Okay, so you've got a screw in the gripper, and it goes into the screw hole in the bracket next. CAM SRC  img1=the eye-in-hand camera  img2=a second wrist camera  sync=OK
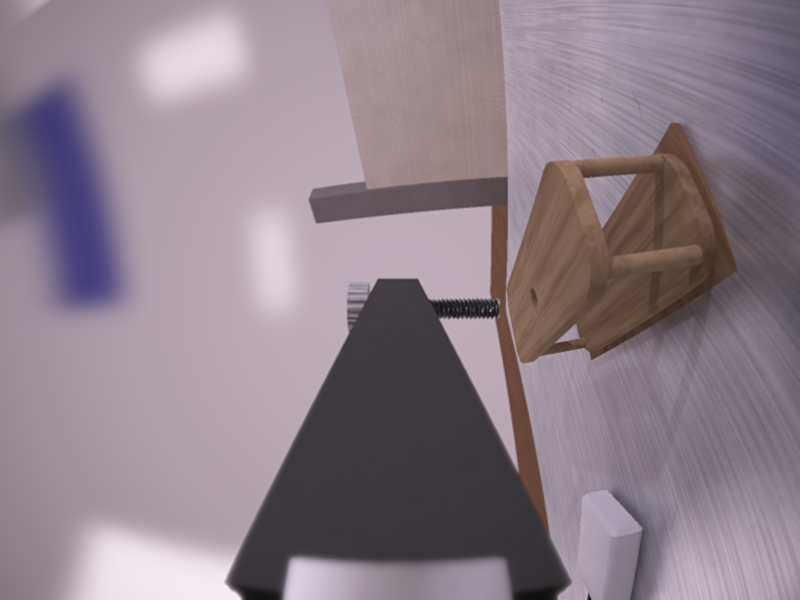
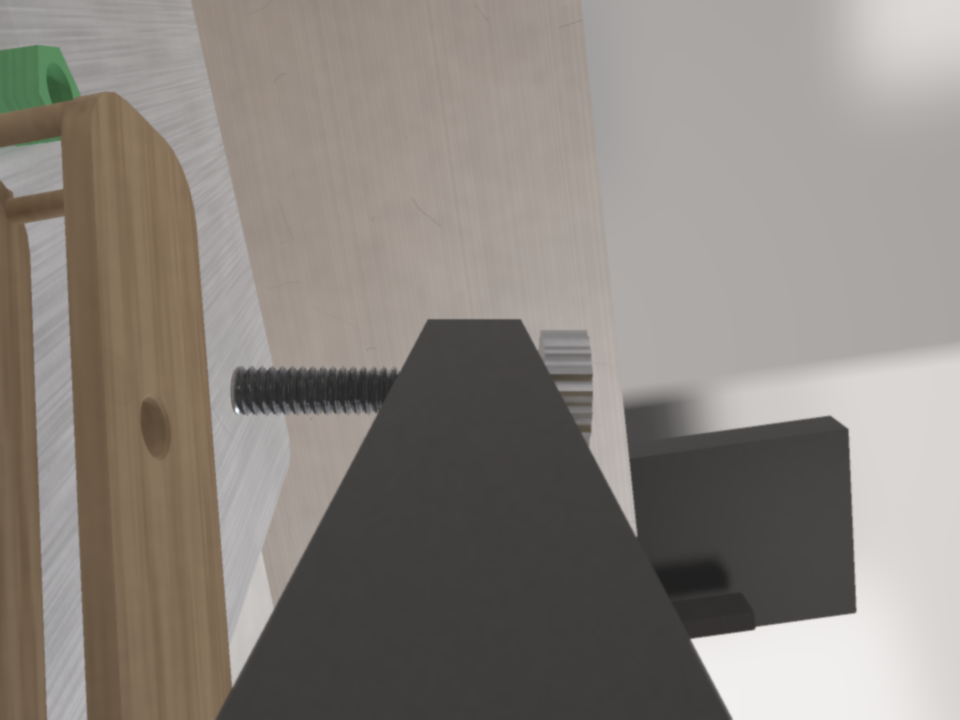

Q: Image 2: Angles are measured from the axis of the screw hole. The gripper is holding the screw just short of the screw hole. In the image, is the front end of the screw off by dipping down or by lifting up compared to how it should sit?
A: up
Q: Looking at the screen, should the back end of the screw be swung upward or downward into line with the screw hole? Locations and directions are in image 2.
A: upward
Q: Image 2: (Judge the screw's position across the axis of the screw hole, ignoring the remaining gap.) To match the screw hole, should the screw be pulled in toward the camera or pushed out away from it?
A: Pulled in
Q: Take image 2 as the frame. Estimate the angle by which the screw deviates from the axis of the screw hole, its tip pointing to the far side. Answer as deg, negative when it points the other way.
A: -5
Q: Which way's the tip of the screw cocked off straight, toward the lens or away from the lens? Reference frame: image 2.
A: Toward
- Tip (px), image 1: (498,308)
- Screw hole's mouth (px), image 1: (534,302)
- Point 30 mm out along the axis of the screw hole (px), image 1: (453,314)
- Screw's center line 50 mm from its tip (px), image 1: (362,309)
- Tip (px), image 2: (236,390)
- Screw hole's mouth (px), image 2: (156,426)
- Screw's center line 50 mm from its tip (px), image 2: (555,390)
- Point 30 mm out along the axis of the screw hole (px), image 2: (343,397)
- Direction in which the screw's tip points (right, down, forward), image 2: [-1.00, 0.00, 0.00]
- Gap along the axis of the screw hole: 13.0 mm
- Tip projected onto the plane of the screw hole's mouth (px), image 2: (156,403)
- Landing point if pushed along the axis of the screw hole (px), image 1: (531,303)
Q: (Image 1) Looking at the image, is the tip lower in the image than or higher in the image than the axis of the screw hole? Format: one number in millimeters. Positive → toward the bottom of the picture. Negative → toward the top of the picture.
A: +0.3
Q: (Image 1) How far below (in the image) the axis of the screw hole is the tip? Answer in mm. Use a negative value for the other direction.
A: +0.3
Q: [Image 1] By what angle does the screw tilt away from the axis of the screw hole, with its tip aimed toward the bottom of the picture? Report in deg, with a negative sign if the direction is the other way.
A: +8
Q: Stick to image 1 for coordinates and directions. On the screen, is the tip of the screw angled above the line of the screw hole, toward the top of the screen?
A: No
